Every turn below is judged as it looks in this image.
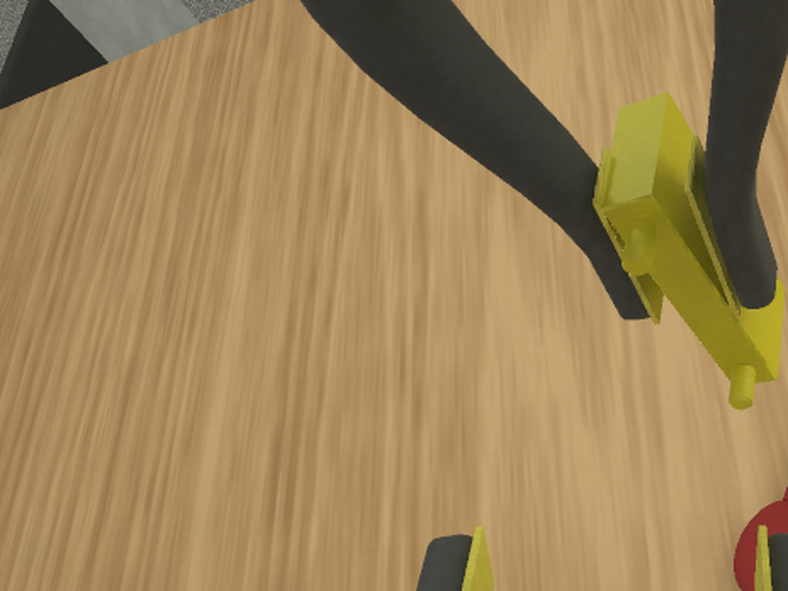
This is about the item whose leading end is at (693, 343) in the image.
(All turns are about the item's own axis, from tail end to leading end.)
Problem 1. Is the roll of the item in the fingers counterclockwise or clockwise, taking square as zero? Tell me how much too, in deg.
Counterclockwise, 10°
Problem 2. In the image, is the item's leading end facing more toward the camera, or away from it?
Toward
